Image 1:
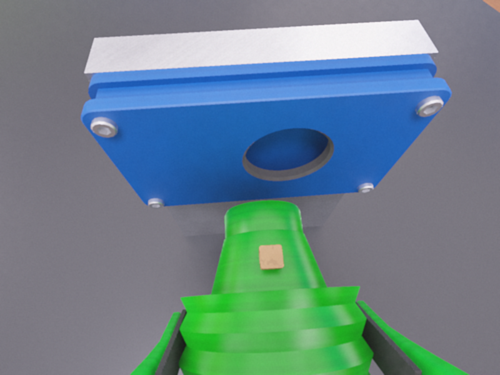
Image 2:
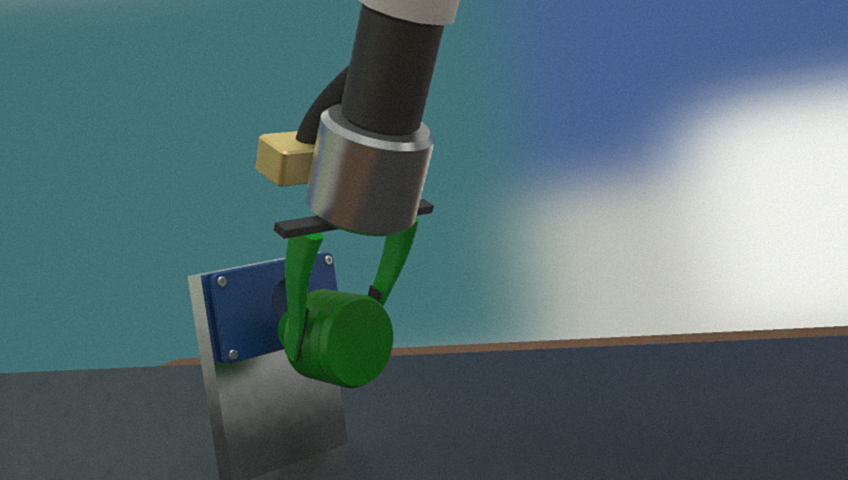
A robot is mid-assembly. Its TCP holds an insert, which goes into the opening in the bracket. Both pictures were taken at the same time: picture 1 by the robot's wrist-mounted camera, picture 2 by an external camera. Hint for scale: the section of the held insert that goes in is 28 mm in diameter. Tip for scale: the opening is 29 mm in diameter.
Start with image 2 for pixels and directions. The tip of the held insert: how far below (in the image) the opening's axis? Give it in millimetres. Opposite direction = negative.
18.9
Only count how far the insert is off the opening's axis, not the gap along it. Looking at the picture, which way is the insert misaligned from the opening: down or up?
Down
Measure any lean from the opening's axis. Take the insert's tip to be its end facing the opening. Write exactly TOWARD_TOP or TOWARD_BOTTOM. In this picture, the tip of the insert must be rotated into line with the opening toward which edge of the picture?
TOWARD_BOTTOM
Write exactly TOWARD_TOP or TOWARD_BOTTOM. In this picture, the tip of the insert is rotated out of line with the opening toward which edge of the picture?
TOWARD_TOP
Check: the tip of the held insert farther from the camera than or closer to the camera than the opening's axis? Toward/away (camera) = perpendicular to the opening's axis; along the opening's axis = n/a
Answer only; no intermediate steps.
closer
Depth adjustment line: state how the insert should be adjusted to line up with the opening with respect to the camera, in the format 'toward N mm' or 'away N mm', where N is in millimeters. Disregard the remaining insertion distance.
away 5.9 mm
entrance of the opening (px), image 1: [287, 158]
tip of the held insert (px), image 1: [261, 212]
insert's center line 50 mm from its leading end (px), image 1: [275, 368]
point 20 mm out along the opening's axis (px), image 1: [297, 212]
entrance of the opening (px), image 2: [290, 300]
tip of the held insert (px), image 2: [294, 328]
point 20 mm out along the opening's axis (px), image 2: [309, 299]
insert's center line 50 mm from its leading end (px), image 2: [342, 338]
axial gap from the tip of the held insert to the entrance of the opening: 11.7 mm
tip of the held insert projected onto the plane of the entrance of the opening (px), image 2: [283, 328]
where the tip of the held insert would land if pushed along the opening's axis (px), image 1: [258, 184]
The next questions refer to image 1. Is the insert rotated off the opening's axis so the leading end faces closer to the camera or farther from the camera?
closer
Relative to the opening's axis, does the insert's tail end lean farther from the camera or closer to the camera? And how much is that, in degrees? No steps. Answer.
farther, 6°
